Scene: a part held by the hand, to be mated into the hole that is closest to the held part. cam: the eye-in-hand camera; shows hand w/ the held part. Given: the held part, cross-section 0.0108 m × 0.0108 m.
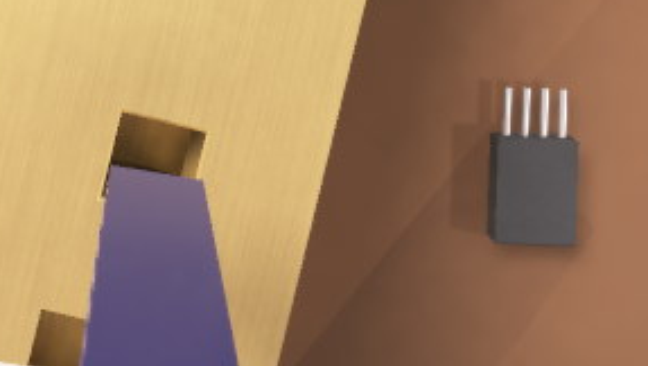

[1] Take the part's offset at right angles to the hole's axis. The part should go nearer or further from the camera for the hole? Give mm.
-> Further, 0.7 mm.
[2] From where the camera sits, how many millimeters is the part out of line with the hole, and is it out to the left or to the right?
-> 0.6 mm, to the left
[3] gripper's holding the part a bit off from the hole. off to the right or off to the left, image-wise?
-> to the left
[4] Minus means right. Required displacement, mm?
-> -0.6 mm
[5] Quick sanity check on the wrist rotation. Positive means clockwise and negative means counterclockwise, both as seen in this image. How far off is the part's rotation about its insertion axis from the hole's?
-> -4.6°
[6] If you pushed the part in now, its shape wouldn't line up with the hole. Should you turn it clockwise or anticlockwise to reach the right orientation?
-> Turn it clockwise.
